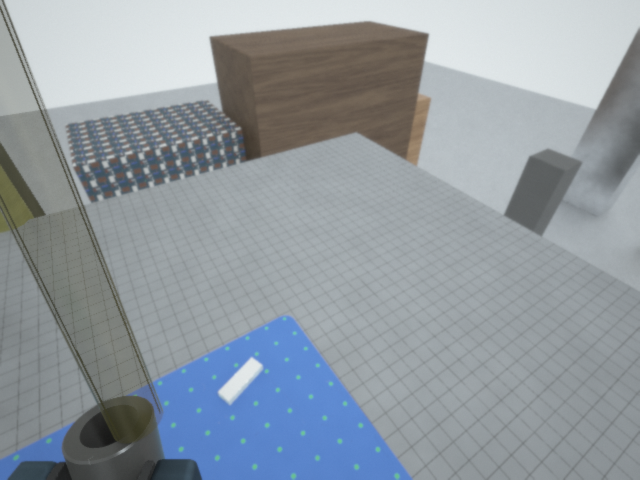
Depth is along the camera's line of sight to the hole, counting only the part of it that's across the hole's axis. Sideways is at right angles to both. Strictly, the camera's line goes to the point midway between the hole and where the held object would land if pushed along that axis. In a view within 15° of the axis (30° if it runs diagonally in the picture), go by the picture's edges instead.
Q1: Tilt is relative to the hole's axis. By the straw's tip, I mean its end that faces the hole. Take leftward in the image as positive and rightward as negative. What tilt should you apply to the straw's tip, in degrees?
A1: 6°
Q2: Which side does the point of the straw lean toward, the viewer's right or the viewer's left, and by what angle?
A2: The viewer's right, 6°
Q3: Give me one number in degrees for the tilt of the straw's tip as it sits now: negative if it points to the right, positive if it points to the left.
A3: -6°
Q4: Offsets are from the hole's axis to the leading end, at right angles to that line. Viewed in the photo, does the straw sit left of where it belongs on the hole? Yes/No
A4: No
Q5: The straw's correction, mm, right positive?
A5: -5 mm
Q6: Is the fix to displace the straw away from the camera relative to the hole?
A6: Yes
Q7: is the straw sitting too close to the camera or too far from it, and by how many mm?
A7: too close to the camera, 4 mm
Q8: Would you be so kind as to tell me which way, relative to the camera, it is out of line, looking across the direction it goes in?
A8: Toward the camera
